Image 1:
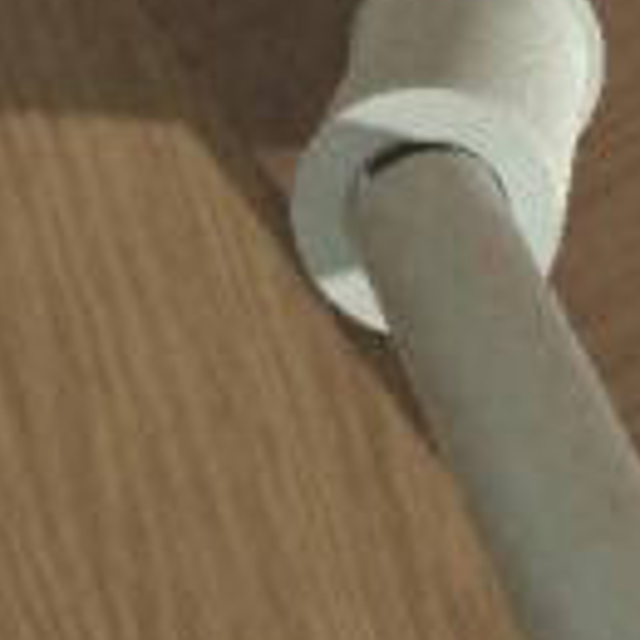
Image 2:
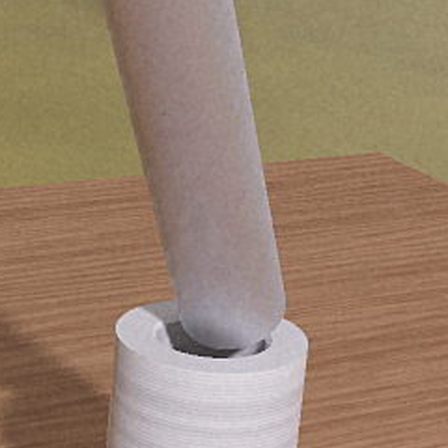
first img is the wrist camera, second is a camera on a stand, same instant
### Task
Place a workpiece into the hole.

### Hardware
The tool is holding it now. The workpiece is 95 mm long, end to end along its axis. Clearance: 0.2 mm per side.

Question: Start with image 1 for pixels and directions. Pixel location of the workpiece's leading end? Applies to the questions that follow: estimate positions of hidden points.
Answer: (422, 209)

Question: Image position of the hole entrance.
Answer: (426, 216)

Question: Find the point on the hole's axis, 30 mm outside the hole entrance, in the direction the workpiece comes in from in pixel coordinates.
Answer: (378, 363)

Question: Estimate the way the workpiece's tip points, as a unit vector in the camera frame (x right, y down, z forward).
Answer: [-0.40, -0.59, 0.70]

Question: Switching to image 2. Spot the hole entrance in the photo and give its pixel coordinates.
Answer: (211, 334)

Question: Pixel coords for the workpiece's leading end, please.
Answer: (232, 306)

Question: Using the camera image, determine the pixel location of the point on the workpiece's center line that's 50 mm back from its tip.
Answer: (172, 25)

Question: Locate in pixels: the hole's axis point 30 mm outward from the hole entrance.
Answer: (232, 113)

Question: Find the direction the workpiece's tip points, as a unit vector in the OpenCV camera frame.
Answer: [0.16, 0.66, 0.74]

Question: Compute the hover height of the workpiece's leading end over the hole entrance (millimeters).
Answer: 4.0 mm

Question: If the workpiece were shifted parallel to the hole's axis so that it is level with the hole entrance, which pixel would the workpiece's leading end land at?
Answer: (229, 334)

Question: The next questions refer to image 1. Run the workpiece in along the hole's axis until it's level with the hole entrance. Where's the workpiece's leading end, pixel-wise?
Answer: (428, 192)

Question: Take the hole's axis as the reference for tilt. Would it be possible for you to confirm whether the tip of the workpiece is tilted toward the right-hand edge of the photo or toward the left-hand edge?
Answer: It is tilted toward the left-hand edge.

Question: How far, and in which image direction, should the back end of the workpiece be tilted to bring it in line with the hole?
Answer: 30° to the left

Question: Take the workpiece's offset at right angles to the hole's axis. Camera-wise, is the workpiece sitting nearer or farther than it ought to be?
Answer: nearer

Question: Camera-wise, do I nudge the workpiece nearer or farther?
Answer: farther

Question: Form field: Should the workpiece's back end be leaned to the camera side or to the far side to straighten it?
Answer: The back end should be leaned 14° to the camera side.

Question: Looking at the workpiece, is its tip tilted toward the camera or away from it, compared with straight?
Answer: toward
